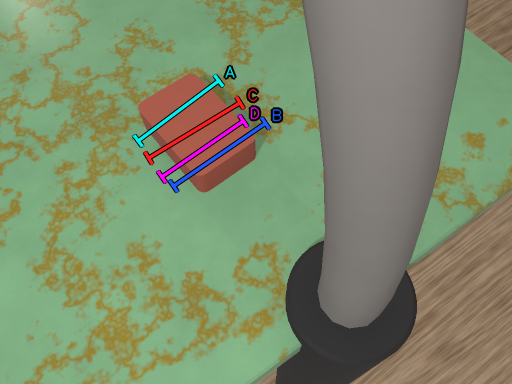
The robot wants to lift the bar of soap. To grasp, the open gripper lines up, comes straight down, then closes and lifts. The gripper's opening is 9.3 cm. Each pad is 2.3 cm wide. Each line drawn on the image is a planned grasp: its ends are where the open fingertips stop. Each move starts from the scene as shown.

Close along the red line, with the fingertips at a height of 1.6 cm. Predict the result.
It's held firmly, and lifts cleanly.

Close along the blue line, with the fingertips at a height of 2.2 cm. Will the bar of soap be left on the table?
No
